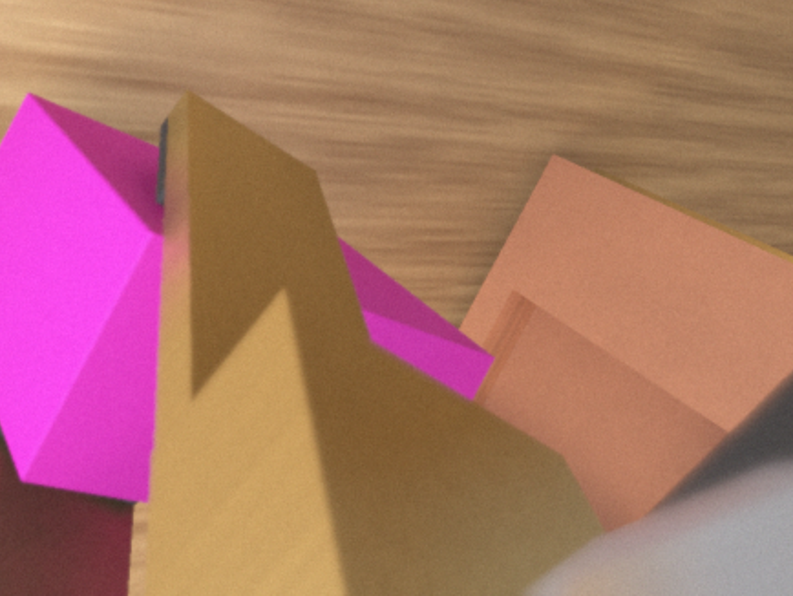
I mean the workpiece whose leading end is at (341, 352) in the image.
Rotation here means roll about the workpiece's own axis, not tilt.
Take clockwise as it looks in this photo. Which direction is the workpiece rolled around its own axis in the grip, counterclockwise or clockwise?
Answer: Counterclockwise
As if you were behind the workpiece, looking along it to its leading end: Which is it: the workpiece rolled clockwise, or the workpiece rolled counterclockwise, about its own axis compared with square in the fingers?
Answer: Counterclockwise
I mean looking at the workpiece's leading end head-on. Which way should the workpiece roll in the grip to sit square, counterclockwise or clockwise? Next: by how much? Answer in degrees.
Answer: 14° counterclockwise
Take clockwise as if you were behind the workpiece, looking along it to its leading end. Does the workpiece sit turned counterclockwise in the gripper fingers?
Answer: Yes
